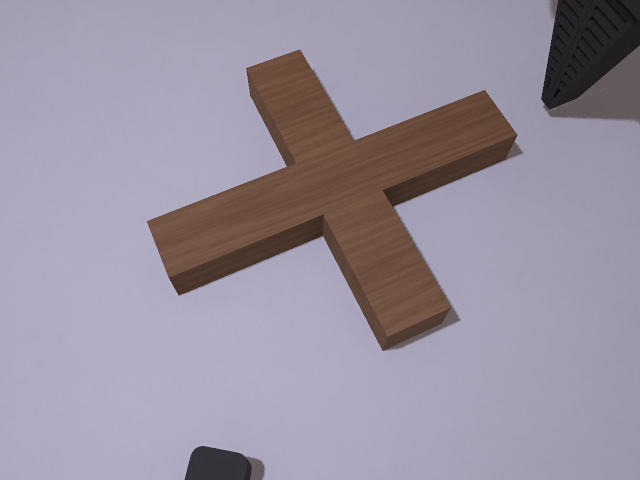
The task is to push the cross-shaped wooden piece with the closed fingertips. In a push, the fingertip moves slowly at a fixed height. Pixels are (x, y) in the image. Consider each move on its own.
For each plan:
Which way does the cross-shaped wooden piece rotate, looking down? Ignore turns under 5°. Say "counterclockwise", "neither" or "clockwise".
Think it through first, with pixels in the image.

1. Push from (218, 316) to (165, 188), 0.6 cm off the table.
Center of mass: (338, 188)
Looking along the push, its line passes 7.1 cm left of the center of mass.
Pushing on the left turns it clockwise.
Answer: clockwise

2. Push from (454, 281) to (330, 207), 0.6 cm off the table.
Center of mass: (338, 188)
Looking along the push, its line passes 0.8 cm left of the center of mass.
Pushing on the left turns it clockwise.
Answer: clockwise

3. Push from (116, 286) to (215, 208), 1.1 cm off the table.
Center of mass: (338, 188)
Looking along the push, its line passes 3.1 cm left of the center of mass.
Pushing on the left turns it clockwise.
Answer: clockwise

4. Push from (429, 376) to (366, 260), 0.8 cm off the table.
Center of mass: (338, 188)
Looking along the push, its line passes 0.4 cm left of the center of mass.
That leaves almost no lever to turn it.
Answer: neither

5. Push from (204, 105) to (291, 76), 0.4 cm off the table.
Center of mass: (338, 188)
Looking along the push, its line passes 7.4 cm left of the center of mass.
Pushing on the left turns it clockwise.
Answer: clockwise

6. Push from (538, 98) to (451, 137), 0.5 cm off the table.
Center of mass: (338, 188)
Looking along the push, its line passes 0.2 cm right of the center of mass.
That leaves almost no lever to turn it.
Answer: neither

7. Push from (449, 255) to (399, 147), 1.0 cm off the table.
Center of mass: (338, 188)
Looking along the push, its line passes 3.5 cm right of the center of mass.
Pushing on the right turns it counterclockwise.
Answer: counterclockwise

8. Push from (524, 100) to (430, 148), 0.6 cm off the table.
Center of mass: (338, 188)
Looking along the push, its line passes 0.1 cm left of the center of mass.
That leaves almost no lever to turn it.
Answer: neither
